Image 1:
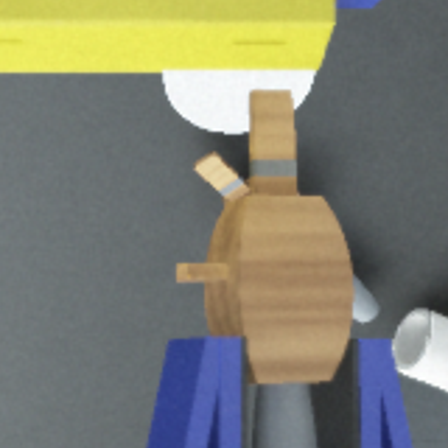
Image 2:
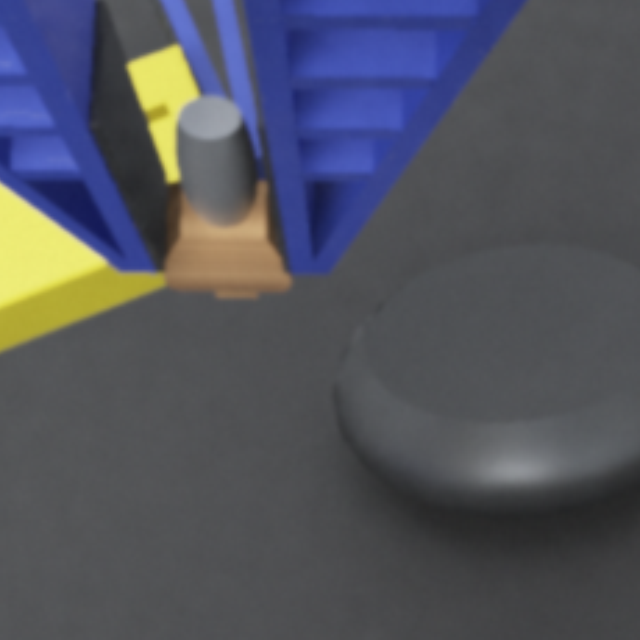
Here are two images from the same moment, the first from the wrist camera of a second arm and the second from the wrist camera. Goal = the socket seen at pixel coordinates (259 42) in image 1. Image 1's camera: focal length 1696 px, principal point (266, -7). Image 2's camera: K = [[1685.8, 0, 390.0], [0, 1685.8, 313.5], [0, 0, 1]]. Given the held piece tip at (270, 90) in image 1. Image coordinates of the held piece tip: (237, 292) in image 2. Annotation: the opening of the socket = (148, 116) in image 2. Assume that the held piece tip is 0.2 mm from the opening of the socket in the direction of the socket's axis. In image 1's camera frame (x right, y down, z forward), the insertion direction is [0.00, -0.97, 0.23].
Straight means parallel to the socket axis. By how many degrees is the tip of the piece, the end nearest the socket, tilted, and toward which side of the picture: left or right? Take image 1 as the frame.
2° to the left
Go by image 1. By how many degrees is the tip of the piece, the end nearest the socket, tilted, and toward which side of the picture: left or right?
2° to the left
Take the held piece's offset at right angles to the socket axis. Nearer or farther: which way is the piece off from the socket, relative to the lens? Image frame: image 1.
Farther
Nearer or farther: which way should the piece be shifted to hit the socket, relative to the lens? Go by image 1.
Nearer
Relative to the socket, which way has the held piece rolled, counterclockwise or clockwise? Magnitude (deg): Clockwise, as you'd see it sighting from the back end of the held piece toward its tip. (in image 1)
23 degrees clockwise
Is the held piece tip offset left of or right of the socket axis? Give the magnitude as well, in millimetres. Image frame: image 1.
1 mm right
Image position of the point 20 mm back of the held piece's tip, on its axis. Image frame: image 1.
(278, 293)
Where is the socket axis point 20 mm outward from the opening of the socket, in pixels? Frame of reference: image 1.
(260, 275)
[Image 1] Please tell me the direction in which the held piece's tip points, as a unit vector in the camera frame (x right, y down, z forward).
[-0.04, -0.97, 0.23]
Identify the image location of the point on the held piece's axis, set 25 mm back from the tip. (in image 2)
(225, 220)
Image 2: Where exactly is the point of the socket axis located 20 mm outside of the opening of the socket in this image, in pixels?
(122, 44)
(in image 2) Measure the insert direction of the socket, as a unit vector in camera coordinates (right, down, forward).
[-0.01, 0.24, 0.97]
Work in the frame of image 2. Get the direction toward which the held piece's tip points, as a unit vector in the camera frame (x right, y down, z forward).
[-0.04, 0.25, 0.97]
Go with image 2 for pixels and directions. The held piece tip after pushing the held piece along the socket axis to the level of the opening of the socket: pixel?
(237, 293)
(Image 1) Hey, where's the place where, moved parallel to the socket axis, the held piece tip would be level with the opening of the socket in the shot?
(270, 88)
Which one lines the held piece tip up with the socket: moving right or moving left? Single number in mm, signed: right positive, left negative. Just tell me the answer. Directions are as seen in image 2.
-3
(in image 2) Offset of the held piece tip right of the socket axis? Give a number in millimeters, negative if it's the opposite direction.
+3
